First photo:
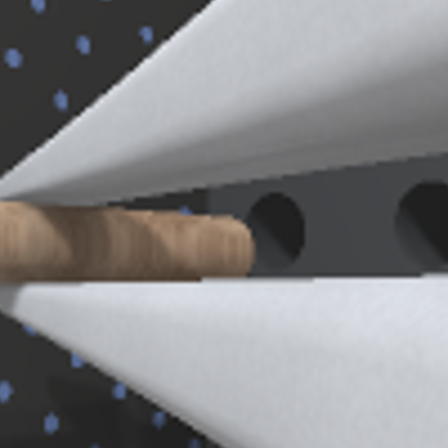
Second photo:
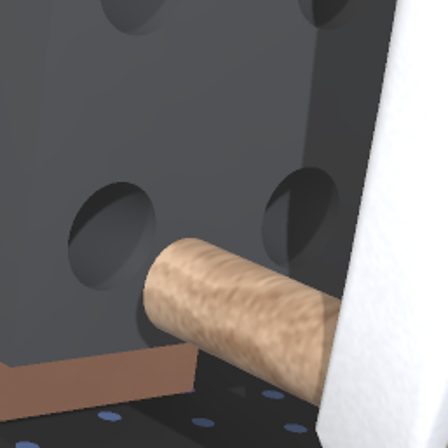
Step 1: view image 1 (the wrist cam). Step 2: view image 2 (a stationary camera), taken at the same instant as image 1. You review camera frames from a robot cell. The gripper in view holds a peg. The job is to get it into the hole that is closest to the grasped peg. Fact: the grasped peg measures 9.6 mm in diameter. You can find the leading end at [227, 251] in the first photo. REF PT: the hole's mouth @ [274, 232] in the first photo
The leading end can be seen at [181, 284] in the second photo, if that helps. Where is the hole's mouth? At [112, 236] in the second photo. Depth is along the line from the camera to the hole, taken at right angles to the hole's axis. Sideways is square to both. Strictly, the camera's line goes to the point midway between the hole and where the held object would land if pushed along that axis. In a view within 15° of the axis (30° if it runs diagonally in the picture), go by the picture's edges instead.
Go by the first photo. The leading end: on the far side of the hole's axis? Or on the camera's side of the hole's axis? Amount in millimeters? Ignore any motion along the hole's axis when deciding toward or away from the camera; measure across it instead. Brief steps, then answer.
The first photo: leading end at [227, 251], hole at [274, 232]
The second photo: leading end at [181, 284], hole at [112, 236]
Let g be the gap along the axis, d the offset away from the first photo's camera, and s the offset downward in the first photo
s ≈ 3.2 mm
In the first photo it looks 6.6 mm out along the axis: 0.58 g + 0.81 d - 0.01 s = 6.6
In the second photo it looks 1.5 mm across the axis (down is positive): 0.95 d - 0.31 s = 1.5
Solving: g = 7.8 mm, d = 2.6 mm
Final answer: 2.6 mm to the far side
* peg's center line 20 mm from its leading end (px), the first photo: [131, 247]
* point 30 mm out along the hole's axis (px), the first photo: [134, 222]
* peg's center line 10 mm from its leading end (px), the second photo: [251, 317]
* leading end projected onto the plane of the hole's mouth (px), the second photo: [131, 262]
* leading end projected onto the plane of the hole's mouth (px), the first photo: [258, 253]
